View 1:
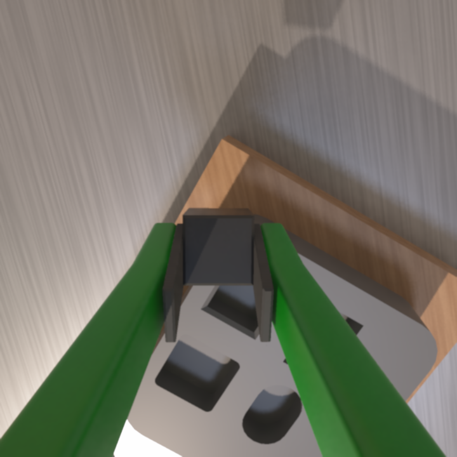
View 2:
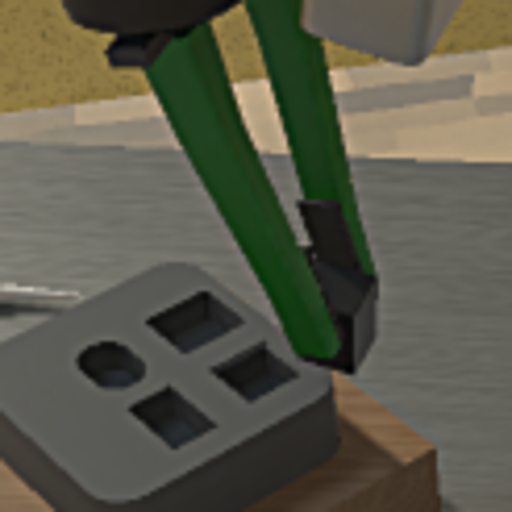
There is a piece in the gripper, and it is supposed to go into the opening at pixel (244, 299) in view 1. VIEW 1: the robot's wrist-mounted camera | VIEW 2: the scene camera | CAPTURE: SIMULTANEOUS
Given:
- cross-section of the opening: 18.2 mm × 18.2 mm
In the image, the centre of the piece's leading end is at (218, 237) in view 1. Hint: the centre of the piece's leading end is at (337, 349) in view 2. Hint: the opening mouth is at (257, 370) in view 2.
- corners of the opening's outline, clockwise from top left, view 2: (214, 370), (264, 343), (301, 371), (250, 399)
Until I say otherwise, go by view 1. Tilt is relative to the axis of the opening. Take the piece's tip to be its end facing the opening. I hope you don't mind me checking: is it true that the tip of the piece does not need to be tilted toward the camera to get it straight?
No
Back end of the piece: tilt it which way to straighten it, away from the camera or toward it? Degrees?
Away from the camera, 9°
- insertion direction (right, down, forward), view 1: [0.07, -0.25, 0.97]
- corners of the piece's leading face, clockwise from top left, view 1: (191, 210), (245, 210), (245, 263), (191, 263)
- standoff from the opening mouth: 7.6 mm
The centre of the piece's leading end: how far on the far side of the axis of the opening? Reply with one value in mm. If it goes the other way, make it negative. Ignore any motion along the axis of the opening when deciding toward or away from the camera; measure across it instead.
-21.1
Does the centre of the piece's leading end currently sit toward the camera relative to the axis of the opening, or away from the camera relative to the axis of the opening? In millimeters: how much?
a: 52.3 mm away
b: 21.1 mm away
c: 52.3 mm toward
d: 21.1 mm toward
d
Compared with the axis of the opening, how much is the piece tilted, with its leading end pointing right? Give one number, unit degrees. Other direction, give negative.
-4
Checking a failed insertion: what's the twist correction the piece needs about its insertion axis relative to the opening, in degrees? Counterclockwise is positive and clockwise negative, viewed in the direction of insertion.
-30°
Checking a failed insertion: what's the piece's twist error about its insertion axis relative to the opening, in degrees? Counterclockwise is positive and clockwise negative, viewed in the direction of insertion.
30°
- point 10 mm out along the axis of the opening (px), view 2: (253, 343)
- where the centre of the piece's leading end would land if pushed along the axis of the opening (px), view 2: (340, 369)
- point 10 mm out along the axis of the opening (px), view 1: (242, 312)
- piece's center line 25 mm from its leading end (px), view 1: (218, 251)
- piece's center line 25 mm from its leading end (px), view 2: (337, 287)
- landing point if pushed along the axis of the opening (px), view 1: (220, 230)
